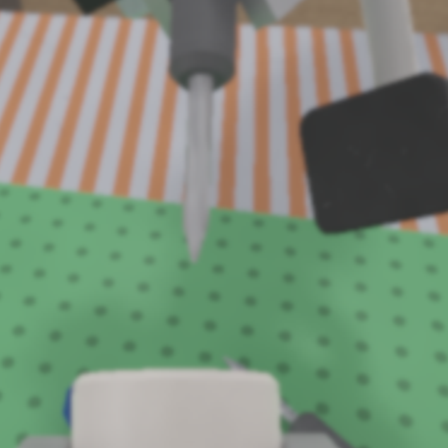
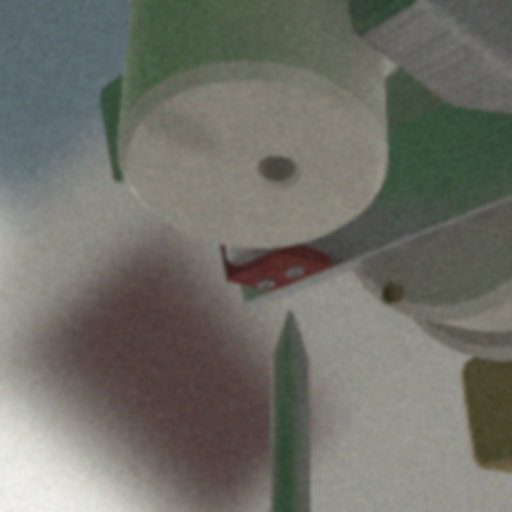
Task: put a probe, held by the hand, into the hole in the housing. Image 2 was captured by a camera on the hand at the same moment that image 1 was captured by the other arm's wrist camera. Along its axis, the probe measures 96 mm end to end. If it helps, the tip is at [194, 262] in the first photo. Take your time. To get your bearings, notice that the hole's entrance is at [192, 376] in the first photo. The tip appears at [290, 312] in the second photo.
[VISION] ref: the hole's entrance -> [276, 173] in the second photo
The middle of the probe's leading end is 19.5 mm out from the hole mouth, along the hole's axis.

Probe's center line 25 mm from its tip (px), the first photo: [199, 132]
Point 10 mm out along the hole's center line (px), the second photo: [275, 238]
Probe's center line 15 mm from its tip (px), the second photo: [290, 420]
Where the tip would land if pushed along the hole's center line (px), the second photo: [291, 181]
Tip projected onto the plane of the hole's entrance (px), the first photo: [195, 375]

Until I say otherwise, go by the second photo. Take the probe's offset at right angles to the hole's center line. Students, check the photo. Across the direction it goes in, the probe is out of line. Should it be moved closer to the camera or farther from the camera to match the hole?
Closer

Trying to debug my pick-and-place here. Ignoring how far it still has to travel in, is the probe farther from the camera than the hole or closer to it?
Farther

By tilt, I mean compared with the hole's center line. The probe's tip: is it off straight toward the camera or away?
Away, by 4°.

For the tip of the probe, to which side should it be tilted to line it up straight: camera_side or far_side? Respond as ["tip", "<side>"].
["tip", "camera_side"]

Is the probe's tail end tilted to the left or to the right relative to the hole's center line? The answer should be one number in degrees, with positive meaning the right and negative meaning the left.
0

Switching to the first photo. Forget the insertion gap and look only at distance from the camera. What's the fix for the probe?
Move it away from the camera.

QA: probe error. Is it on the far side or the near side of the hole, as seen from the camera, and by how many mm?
Near side, 2 mm

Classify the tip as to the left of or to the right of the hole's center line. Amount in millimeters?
Right, 1 mm

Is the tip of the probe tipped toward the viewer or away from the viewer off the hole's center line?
Toward
